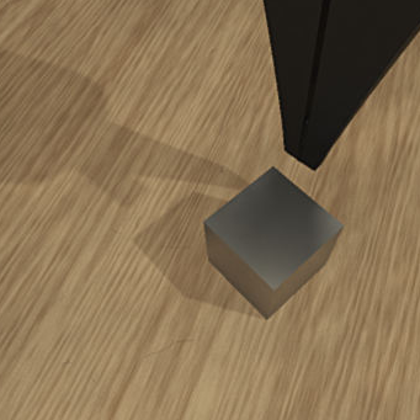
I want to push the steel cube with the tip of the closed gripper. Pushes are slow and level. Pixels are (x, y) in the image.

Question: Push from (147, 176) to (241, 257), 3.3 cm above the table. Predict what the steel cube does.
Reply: It slides, and turns counterclockwise by about 45° (seen from above).
